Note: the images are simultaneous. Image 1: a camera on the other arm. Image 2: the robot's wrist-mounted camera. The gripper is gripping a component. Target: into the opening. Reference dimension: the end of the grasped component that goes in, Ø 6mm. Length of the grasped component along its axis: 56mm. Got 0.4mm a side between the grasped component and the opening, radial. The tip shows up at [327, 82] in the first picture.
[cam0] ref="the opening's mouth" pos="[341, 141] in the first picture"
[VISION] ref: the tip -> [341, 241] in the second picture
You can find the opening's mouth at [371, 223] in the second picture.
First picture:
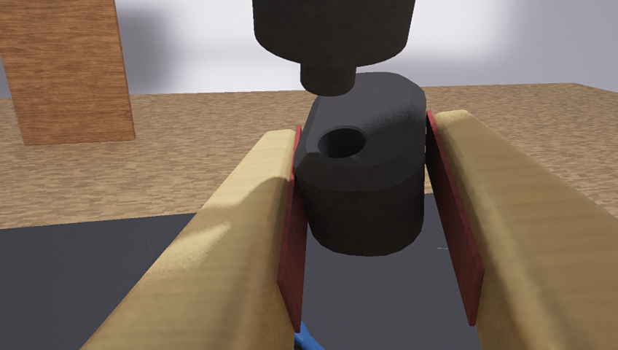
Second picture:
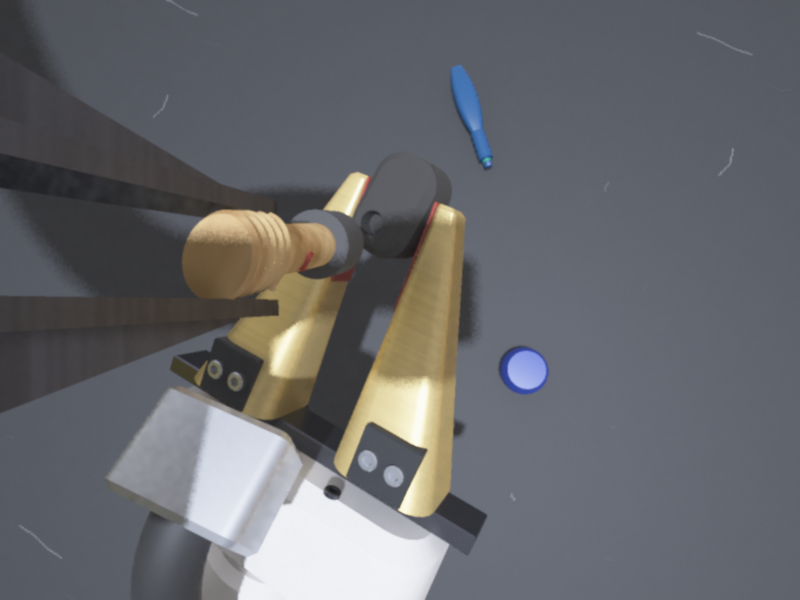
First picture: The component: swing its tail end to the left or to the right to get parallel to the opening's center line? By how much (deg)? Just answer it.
left, 11°
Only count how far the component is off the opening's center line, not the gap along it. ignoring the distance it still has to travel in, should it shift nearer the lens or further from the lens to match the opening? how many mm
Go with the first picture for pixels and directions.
further from the lens, 5.8 mm
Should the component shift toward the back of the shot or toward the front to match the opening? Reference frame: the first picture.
Toward the back
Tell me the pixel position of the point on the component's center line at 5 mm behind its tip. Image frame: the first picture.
[330, 39]
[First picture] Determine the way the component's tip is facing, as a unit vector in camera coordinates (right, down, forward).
[-0.03, 0.74, 0.68]
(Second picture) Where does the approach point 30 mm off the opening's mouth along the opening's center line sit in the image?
[311, 213]
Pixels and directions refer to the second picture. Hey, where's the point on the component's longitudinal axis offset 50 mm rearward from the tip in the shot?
[239, 255]
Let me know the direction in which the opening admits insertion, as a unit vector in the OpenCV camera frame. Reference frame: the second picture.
[0.39, -0.07, 0.92]
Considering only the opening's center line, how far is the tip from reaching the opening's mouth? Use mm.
12.6 mm
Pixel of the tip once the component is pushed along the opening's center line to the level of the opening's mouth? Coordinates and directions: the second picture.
[363, 243]
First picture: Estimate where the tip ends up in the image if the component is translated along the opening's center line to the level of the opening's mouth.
[340, 168]
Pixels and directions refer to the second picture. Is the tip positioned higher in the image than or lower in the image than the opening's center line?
lower
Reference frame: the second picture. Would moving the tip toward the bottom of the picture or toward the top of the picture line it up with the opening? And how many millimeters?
up, 5.6 mm
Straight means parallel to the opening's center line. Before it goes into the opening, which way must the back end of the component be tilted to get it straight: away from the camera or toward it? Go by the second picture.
The back end must be tilted 11° away from the camera.
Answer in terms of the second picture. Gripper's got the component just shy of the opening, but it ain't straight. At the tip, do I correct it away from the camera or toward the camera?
Toward
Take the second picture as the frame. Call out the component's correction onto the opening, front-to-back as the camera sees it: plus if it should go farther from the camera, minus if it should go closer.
-1.6 mm
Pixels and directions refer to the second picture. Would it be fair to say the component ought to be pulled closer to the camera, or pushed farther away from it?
pulled
